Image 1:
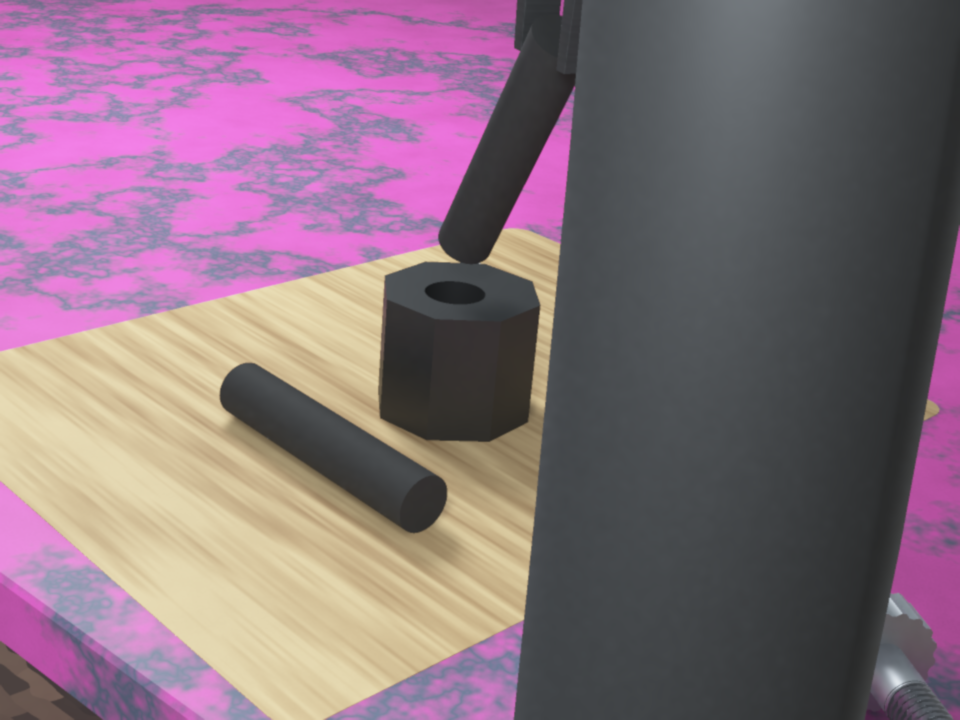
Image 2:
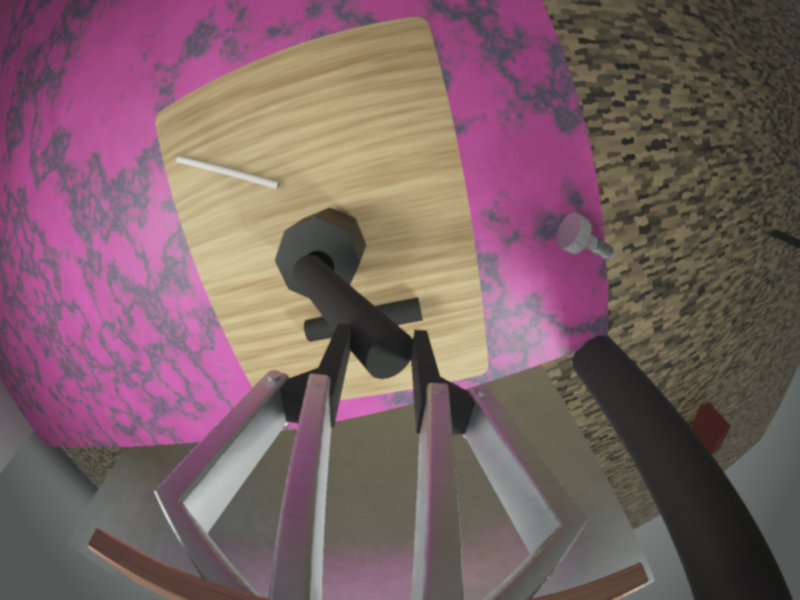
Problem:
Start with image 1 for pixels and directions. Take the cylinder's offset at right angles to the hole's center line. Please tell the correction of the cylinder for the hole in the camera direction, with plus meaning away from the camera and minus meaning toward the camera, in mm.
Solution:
-3.8 mm

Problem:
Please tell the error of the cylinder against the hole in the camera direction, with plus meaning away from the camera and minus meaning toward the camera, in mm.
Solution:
+3.8 mm

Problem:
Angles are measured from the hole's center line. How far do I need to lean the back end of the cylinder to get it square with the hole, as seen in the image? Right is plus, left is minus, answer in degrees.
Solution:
-14°

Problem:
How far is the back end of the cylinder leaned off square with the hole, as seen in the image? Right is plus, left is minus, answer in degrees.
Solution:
14°

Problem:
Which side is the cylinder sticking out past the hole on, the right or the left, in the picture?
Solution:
right

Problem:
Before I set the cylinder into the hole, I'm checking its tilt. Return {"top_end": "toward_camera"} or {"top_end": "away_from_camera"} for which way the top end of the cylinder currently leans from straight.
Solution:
{"top_end": "toward_camera"}
